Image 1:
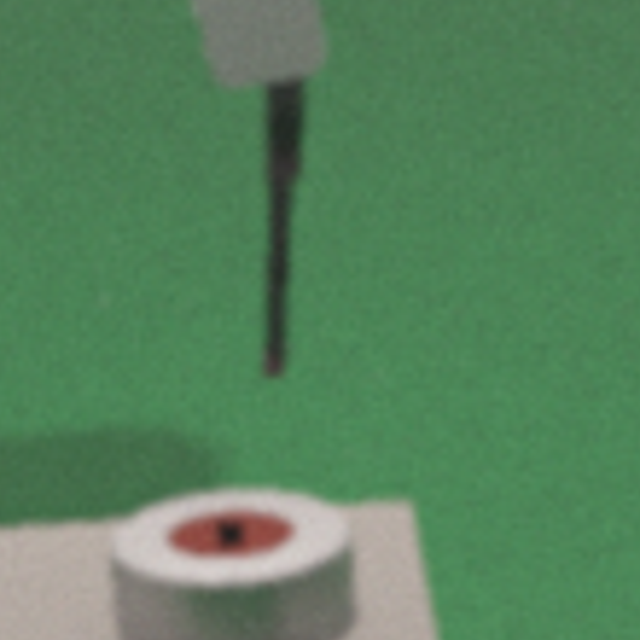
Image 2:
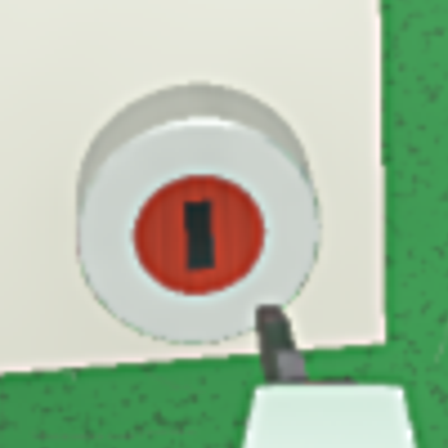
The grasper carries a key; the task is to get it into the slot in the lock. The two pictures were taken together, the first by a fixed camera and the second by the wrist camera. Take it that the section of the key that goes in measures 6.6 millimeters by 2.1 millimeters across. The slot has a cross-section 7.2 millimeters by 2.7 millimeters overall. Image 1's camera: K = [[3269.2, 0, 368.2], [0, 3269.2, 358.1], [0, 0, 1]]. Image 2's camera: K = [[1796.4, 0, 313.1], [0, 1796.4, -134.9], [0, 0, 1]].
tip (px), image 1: (273, 374)
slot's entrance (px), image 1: (230, 534)
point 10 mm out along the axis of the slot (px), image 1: (224, 437)
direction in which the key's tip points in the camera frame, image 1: [-0.04, 0.92, 0.38]
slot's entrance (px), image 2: (199, 235)
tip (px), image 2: (267, 314)
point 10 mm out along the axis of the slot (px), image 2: (205, 285)
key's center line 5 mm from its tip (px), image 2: (277, 347)
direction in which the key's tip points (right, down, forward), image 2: [-0.20, -0.31, 0.93]
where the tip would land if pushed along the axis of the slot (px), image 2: (252, 231)
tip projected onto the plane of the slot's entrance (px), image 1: (283, 531)

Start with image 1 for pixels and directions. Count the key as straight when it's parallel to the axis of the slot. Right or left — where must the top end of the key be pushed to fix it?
It must be pushed to the left.

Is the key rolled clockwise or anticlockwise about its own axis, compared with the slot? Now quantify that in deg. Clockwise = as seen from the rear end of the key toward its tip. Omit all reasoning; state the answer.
1.0° clockwise

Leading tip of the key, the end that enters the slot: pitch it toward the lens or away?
Toward the lens

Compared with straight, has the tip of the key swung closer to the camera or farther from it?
farther

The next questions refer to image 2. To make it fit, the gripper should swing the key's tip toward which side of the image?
Right

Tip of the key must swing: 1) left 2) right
2
